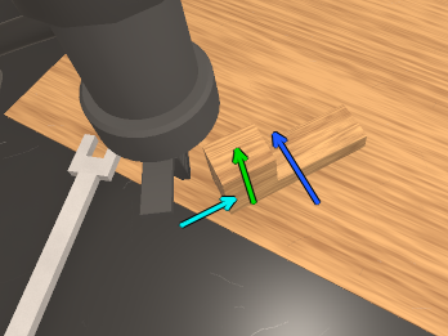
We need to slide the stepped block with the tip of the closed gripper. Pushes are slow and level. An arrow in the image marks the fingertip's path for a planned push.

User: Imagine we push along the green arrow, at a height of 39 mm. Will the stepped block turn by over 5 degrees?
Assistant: Yes
